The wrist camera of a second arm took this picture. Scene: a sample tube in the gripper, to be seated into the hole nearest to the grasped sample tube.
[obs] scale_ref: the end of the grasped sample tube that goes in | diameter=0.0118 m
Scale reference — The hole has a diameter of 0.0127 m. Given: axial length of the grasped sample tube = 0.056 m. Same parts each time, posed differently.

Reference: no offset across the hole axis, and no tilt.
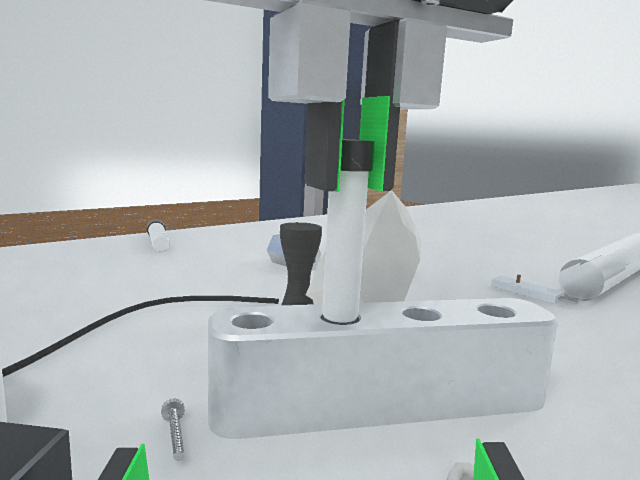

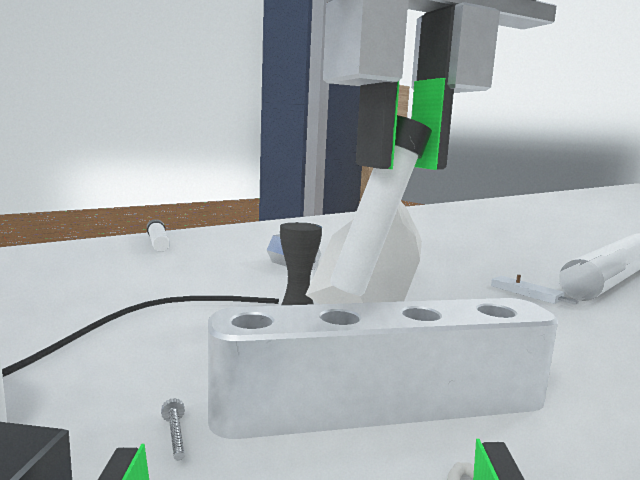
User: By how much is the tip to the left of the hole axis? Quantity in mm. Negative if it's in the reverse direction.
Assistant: -1.4

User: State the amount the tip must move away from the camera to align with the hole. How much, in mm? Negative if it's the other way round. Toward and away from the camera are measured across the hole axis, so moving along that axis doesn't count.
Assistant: -0.9

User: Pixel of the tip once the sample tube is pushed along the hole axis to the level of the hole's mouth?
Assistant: [344, 315]

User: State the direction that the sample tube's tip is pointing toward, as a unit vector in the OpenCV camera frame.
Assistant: [-0.36, 0.93, 0.07]

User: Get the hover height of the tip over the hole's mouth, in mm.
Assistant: 9.2 mm

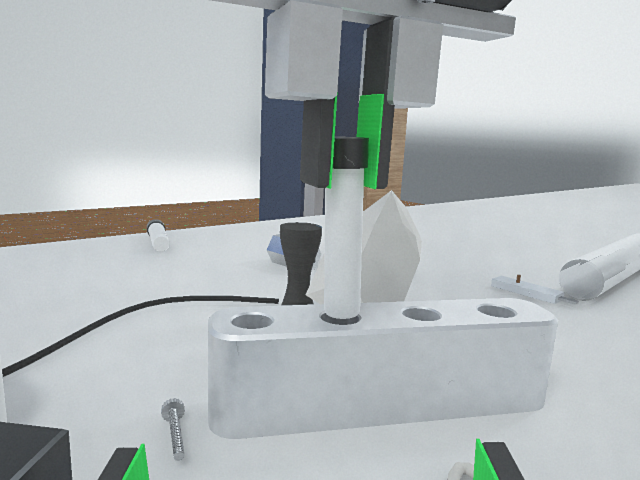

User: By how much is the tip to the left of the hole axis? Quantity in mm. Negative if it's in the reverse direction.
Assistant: -0.5

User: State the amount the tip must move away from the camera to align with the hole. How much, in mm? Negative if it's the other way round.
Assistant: -1.6

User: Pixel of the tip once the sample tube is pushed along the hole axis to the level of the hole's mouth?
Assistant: [341, 314]

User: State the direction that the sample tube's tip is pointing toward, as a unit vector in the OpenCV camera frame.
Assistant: [-0.01, 0.97, 0.24]

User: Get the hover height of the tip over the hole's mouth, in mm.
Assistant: 0.8 mm

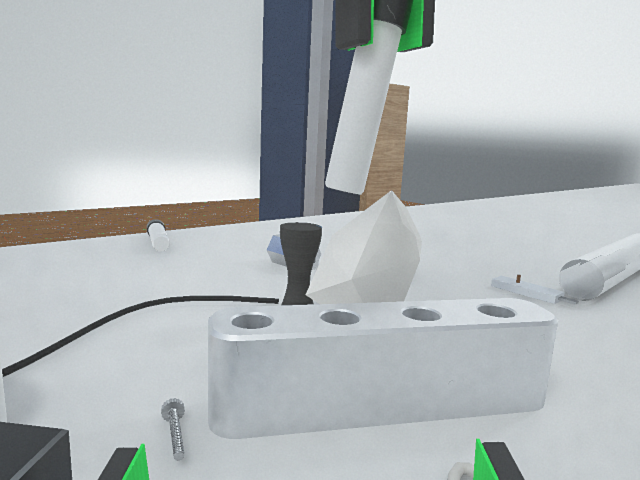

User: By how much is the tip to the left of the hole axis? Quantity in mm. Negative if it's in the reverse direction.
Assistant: 1.3

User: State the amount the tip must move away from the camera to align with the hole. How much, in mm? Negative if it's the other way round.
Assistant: 3.5

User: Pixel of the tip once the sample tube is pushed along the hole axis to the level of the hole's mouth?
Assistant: [336, 320]

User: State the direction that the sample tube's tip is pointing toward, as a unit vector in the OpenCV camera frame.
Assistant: [-0.22, 0.96, 0.15]

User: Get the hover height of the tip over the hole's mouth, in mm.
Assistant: 41.6 mm

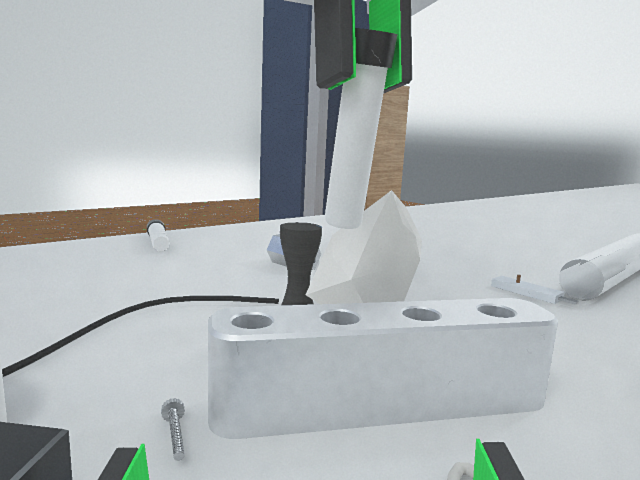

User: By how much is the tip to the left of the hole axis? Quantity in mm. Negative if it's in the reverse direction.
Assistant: 1.0

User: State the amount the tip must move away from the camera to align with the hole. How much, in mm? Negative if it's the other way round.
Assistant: -2.0

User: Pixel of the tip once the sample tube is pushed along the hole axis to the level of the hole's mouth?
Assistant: [337, 314]

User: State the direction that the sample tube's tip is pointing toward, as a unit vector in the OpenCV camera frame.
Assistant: [-0.13, 0.93, 0.35]

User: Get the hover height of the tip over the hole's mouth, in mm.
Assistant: 30.6 mm

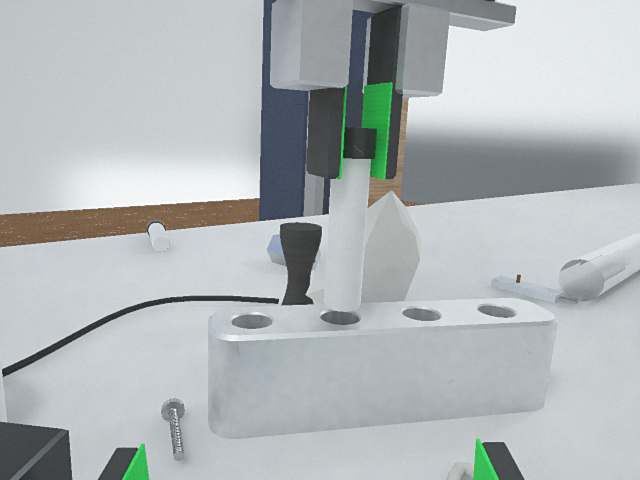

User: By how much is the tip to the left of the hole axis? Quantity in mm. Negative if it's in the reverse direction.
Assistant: -0.4

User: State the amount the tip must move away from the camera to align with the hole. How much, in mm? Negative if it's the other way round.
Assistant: 0.1

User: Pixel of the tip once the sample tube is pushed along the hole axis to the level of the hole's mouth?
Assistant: [341, 316]

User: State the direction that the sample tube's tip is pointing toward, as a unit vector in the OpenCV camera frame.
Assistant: [-0.05, 0.97, 0.23]

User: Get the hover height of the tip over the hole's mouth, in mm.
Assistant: 3.8 mm

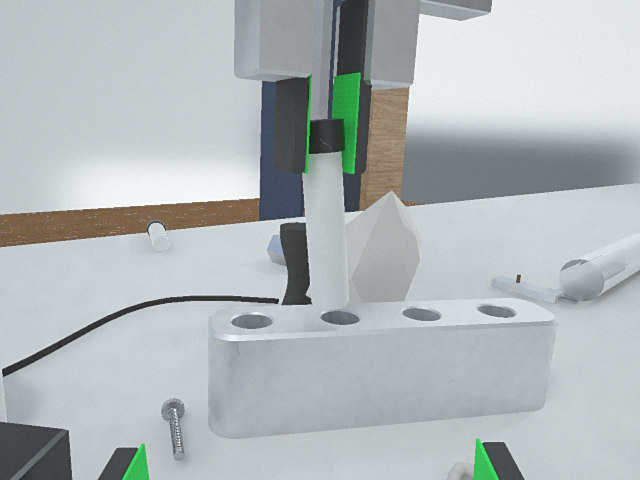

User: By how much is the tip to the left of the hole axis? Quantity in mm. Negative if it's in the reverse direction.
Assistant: 3.3

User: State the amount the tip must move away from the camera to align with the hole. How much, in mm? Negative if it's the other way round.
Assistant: 3.8

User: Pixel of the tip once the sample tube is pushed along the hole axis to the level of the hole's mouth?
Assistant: [329, 320]

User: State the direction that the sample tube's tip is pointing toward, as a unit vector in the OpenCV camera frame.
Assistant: [0.06, 0.96, 0.27]

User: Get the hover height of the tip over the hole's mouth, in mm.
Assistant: 5.8 mm

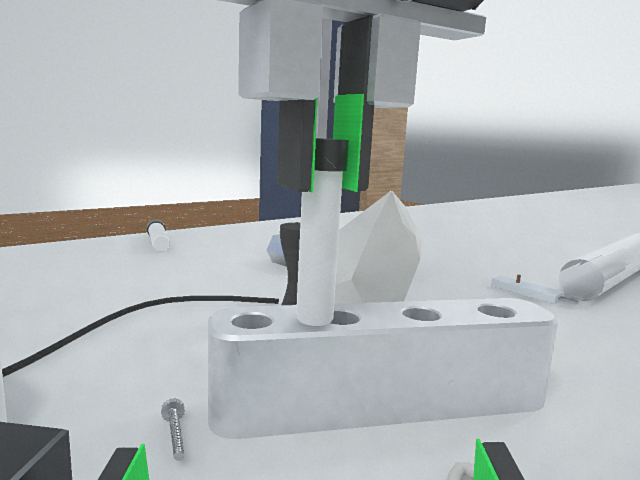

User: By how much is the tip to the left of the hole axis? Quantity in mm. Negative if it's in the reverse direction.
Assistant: 8.2

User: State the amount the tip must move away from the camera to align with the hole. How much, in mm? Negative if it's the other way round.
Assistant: 4.2

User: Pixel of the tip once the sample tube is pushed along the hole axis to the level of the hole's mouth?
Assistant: [314, 319]

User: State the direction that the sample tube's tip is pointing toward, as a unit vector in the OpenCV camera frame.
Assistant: [-0.05, 0.97, 0.22]

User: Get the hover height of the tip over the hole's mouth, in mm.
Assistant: 0.2 mm
